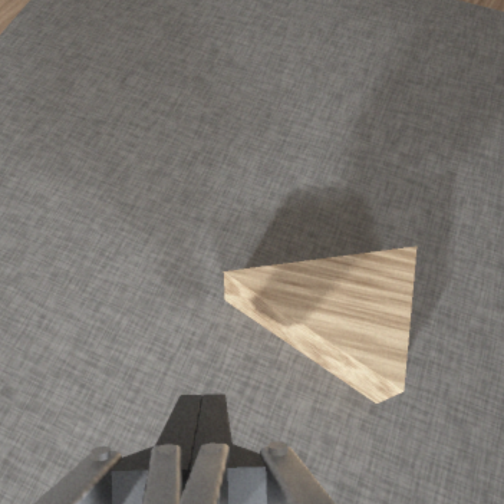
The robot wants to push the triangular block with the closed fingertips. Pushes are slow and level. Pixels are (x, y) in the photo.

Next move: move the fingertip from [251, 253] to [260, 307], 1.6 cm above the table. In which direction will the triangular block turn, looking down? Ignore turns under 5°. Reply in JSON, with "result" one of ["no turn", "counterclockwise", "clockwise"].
{"result": "counterclockwise"}

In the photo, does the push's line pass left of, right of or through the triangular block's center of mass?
Left of it

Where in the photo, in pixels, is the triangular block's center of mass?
[337, 313]

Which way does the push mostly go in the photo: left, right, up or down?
down
